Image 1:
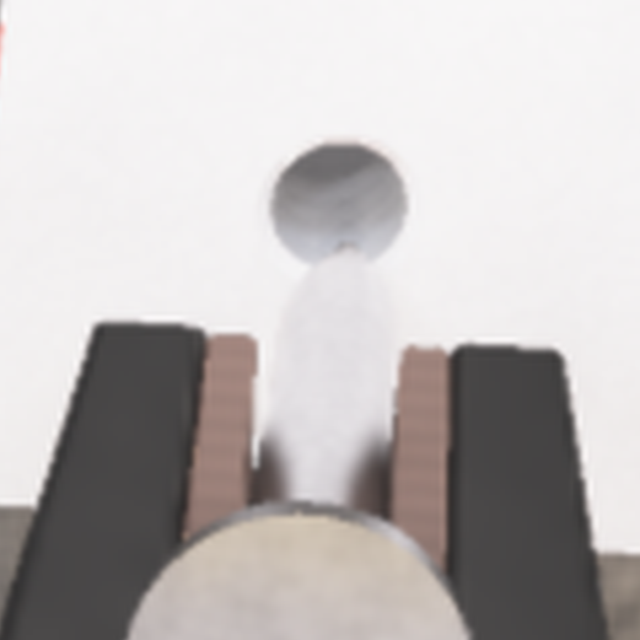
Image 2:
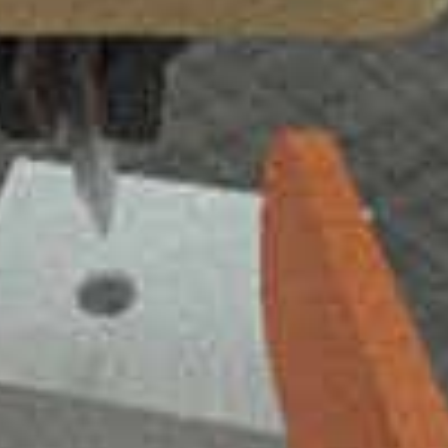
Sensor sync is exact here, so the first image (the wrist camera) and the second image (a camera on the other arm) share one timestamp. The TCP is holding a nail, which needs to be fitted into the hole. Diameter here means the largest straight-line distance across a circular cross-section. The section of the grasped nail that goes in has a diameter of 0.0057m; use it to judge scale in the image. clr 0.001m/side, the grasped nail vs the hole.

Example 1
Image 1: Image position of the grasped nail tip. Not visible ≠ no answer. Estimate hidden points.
(348, 248)
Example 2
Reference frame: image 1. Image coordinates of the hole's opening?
(340, 213)
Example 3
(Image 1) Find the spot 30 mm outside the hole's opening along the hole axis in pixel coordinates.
(381, 511)
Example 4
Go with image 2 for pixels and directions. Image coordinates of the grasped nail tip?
(104, 236)
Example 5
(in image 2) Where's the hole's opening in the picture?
(104, 292)
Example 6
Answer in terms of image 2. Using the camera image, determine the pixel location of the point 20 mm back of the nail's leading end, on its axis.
(85, 113)
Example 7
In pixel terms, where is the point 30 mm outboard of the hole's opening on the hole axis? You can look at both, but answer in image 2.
(100, 117)
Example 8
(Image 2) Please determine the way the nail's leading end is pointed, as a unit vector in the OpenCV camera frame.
[0.15, 0.82, 0.55]
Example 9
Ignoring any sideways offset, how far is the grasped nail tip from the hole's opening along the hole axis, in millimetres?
8.4 mm
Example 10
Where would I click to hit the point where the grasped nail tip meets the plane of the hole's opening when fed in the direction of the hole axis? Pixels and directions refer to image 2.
(105, 282)
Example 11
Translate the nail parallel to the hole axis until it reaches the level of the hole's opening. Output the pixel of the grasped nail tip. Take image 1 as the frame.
(338, 181)
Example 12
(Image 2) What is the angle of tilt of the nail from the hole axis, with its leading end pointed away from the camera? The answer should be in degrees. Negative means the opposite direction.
-4
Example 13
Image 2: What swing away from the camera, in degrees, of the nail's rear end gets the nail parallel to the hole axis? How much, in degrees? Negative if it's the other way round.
-4
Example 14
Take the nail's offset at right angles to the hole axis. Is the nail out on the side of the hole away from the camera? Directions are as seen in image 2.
Yes
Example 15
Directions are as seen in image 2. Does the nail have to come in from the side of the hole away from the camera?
Yes
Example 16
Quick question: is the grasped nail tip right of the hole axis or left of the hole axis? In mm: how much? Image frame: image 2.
0.2 mm right
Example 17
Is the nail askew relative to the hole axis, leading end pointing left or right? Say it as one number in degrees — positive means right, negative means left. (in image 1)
6
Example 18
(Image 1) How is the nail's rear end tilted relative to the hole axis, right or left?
left
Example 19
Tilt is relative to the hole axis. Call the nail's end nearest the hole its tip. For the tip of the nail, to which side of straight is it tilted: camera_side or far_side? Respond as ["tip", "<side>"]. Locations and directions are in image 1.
["tip", "far_side"]
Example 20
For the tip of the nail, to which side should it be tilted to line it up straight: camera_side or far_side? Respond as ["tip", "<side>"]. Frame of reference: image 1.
["tip", "camera_side"]
